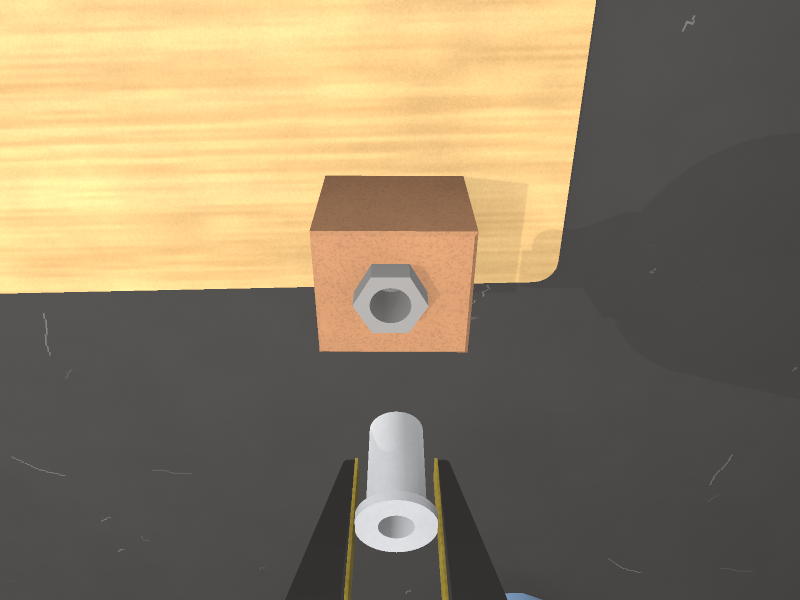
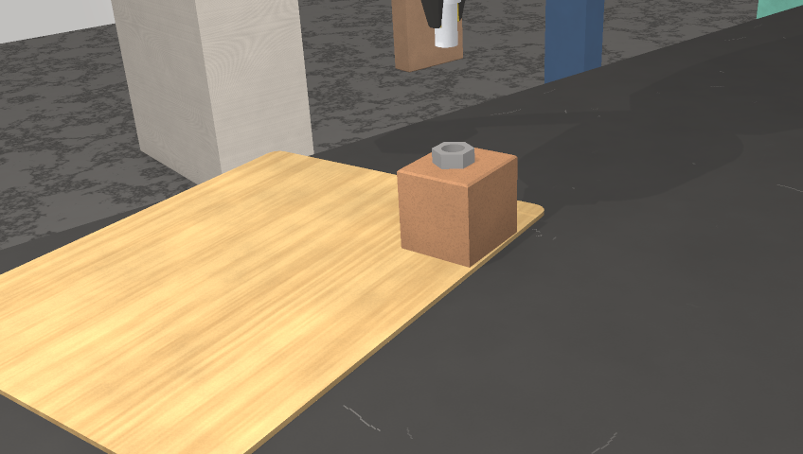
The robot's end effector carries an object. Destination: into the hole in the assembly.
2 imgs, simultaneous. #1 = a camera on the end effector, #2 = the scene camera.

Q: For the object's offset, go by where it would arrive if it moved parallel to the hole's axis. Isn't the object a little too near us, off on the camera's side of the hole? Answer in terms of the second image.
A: No

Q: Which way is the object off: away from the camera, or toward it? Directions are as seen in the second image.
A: away

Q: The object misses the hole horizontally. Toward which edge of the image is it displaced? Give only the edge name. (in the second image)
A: left

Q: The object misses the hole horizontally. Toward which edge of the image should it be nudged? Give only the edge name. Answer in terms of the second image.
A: right
